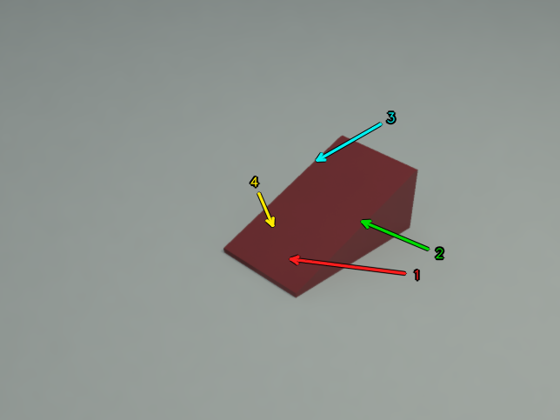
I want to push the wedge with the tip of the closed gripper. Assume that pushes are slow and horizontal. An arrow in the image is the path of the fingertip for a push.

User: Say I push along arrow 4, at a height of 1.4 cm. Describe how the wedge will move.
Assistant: It slides, and turns counterclockwise by about 30° (seen from above).
